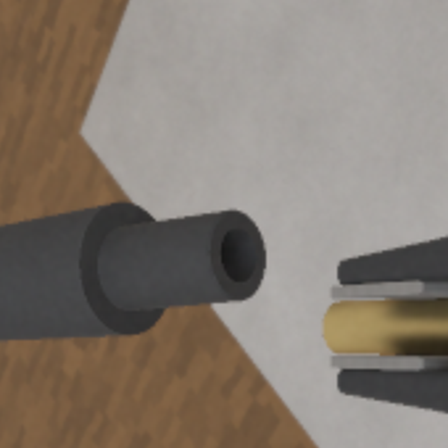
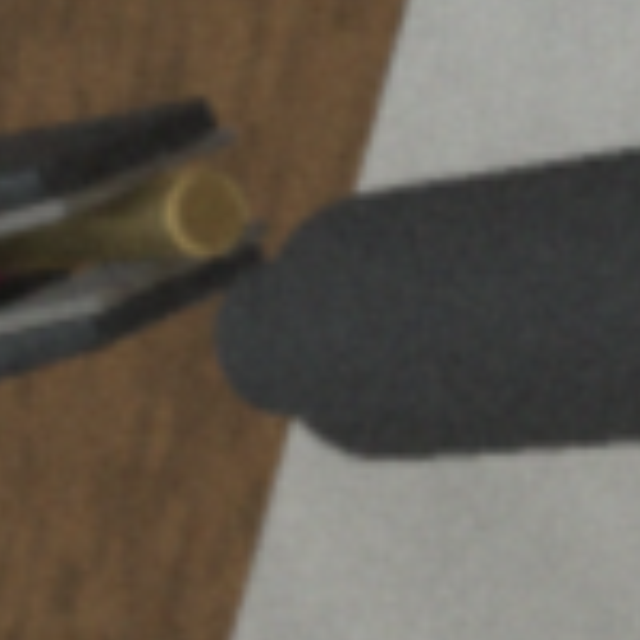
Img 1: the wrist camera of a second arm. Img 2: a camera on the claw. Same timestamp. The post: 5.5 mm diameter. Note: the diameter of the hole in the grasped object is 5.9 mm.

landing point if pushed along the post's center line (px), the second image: (219, 339)
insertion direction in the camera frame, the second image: [-0.26, 0.01, 0.97]
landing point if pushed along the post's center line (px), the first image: (322, 250)
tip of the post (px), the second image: (208, 212)
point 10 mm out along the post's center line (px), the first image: (261, 328)
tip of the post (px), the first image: (337, 327)
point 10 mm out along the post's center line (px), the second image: (268, 205)
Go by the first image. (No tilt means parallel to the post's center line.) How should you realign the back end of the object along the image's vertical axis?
Tilt it up
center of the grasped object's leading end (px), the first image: (238, 255)
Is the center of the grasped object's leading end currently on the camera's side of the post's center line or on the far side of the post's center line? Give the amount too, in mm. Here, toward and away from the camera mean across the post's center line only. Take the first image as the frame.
camera's side, 1.9 mm
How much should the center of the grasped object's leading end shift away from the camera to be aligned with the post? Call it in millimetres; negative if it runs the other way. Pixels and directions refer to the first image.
+1.9
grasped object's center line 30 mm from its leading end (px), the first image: (49, 278)
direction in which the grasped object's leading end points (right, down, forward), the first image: [0.64, -0.05, -0.77]
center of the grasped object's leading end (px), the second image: (287, 337)
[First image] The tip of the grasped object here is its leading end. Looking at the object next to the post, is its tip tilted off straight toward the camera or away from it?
Its tip is tilted off away from the camera.
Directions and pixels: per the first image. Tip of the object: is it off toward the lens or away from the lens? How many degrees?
Away from the lens, 2°
